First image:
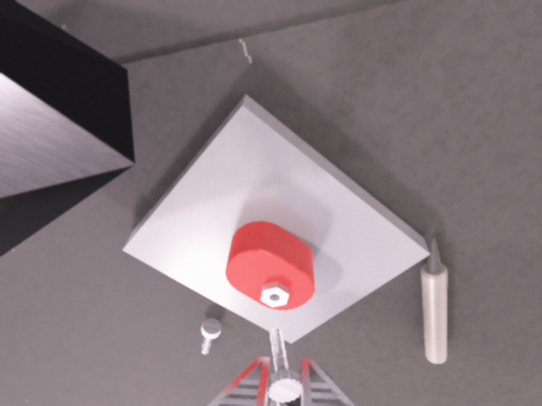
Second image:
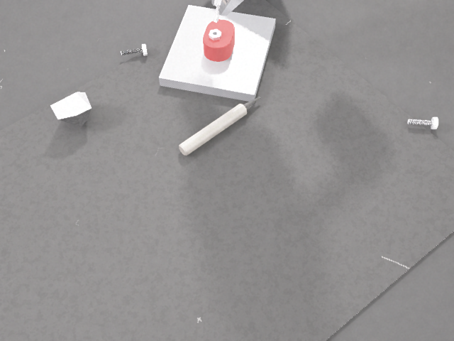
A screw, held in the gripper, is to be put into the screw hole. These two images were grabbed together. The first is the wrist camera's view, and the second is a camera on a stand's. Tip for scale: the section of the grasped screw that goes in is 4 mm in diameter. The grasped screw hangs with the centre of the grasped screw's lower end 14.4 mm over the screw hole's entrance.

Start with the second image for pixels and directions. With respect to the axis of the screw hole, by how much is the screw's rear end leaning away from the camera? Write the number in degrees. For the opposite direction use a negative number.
-5

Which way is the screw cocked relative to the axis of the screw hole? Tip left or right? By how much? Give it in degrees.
12° left

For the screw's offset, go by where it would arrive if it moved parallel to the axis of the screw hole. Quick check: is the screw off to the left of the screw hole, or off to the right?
It's off to the right.

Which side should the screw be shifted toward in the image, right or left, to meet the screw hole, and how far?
Left, 1 mm
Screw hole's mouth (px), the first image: (274, 297)
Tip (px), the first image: (275, 331)
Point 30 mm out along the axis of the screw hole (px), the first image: (269, 378)
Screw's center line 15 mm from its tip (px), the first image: (282, 370)
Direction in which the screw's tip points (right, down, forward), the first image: [-0.11, -0.45, 0.89]
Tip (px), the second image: (215, 20)
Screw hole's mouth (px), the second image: (215, 33)
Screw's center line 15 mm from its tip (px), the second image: (219, 7)
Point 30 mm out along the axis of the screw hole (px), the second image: (214, 4)
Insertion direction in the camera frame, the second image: [0.01, 0.55, 0.83]
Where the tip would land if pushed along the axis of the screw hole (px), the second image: (216, 34)
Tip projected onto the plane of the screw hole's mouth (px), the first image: (277, 296)

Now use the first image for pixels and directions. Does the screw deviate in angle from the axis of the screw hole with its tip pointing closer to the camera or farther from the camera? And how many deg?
9° farther
